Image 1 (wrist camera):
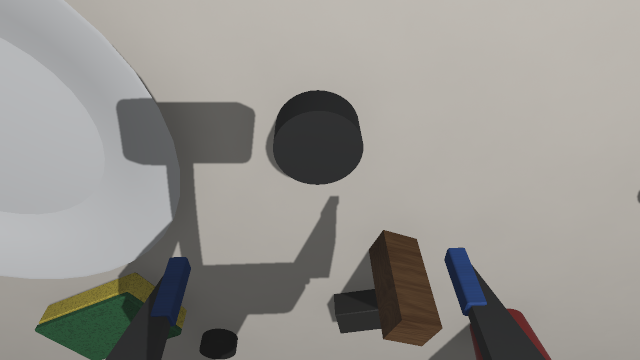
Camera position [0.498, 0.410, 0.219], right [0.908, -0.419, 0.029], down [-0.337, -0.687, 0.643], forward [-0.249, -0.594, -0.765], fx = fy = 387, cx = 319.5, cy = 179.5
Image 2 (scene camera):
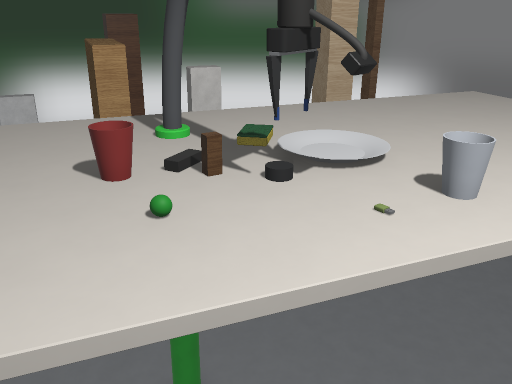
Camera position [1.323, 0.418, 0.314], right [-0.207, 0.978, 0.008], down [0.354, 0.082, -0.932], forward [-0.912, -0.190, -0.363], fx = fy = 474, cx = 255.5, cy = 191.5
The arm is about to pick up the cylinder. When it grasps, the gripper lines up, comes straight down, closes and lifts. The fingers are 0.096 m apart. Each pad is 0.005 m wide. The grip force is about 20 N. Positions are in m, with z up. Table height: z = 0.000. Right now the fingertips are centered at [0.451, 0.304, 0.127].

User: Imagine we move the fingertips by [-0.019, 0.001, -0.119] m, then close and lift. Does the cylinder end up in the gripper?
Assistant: No.

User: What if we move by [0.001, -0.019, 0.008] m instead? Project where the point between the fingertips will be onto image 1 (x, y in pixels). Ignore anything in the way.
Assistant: [342, 302]

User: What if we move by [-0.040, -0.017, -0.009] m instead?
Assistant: [253, 289]

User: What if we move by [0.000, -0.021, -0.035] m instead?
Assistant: [335, 225]

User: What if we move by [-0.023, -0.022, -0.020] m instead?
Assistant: [291, 264]

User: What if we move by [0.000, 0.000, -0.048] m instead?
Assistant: [315, 176]

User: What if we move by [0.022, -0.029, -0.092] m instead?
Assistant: [368, 150]

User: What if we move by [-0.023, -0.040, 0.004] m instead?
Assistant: [308, 332]

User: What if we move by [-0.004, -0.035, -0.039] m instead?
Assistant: [338, 238]
